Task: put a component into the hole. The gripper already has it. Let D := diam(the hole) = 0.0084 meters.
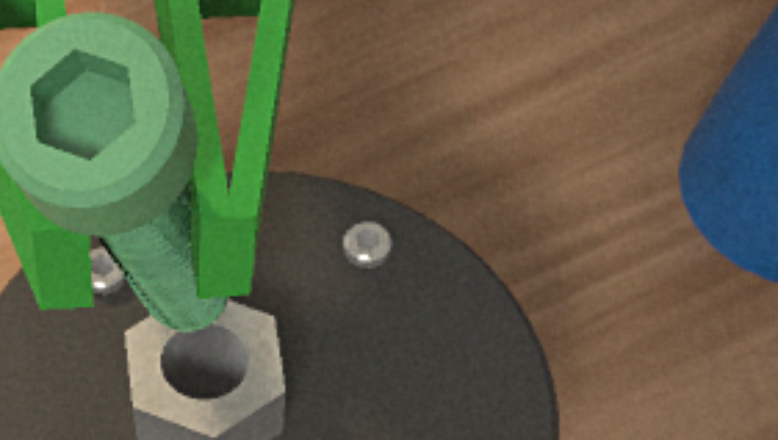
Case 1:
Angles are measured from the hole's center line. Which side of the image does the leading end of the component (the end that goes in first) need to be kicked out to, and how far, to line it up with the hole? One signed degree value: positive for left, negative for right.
8°
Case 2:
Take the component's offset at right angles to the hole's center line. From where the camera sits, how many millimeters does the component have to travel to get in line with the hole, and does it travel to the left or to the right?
1.2 mm, to the right
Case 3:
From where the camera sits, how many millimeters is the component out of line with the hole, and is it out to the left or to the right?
1.2 mm, to the left
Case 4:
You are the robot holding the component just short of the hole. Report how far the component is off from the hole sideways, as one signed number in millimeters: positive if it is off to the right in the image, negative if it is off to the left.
-1.2 mm
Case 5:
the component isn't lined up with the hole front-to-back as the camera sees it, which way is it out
back, away from the camera
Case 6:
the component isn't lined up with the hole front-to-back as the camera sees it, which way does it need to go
forward, toward the camera
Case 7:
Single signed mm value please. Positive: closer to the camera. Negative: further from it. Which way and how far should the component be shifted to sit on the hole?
1.1
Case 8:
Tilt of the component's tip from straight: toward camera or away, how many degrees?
Away, 18°
